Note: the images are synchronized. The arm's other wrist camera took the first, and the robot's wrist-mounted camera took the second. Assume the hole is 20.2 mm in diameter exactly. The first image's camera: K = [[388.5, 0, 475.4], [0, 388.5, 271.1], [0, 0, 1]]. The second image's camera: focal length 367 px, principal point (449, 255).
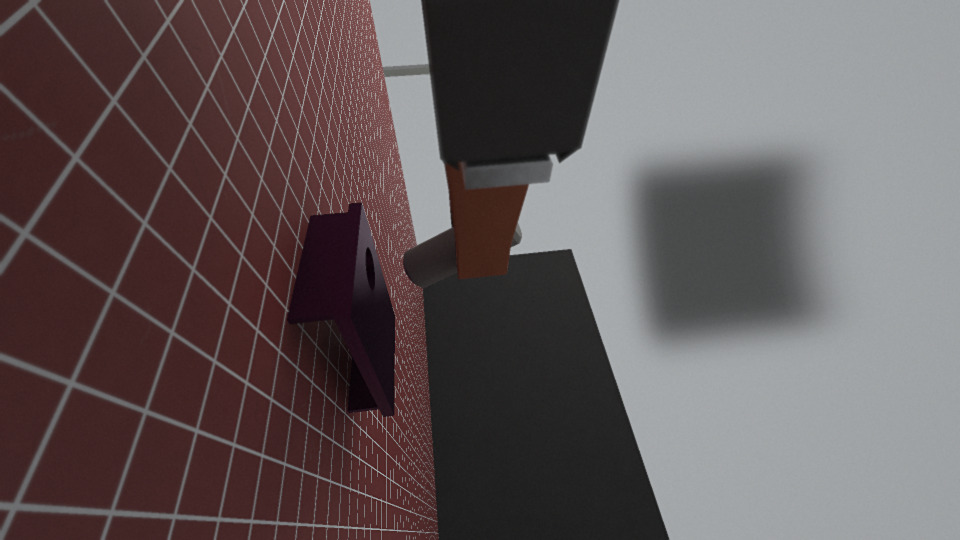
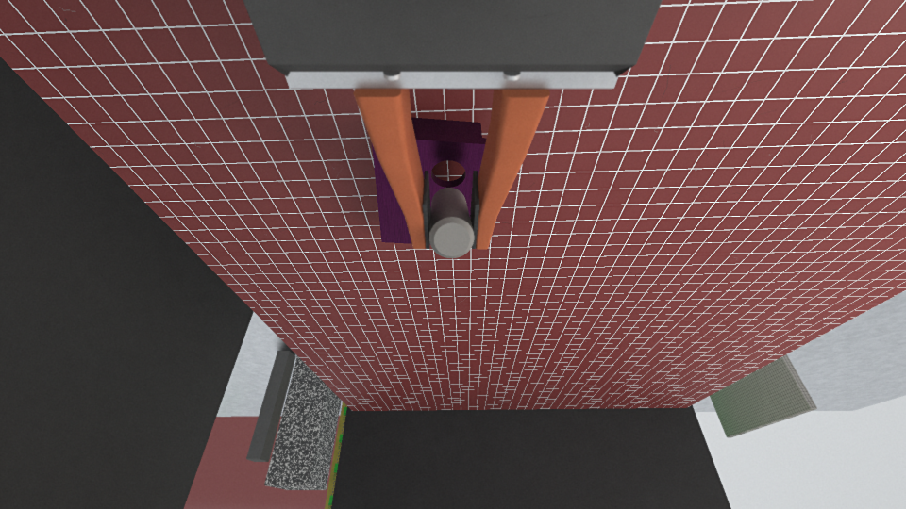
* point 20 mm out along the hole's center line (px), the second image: (448, 199)
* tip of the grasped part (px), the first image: (412, 270)
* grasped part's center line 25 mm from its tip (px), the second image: (450, 218)
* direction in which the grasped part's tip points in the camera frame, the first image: [-0.87, 0.40, 0.30]

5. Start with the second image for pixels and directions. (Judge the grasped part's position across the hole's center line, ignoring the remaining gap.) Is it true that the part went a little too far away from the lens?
Yes

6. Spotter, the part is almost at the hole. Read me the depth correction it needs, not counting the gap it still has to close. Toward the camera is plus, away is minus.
+4.7 mm

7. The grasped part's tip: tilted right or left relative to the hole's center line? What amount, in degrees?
1.5° left
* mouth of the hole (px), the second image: (448, 174)
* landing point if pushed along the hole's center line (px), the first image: (372, 274)
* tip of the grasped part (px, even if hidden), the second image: (448, 203)
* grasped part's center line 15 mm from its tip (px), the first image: (439, 257)
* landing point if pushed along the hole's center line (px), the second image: (448, 180)
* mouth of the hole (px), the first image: (370, 268)

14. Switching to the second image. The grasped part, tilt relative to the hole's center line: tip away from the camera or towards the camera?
away

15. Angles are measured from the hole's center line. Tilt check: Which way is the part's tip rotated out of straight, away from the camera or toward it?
The tip is rotated 28.7° away from the camera.
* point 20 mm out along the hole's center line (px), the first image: (414, 264)

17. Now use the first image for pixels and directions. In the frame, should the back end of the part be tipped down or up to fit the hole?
down

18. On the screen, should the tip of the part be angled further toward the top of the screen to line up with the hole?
Yes
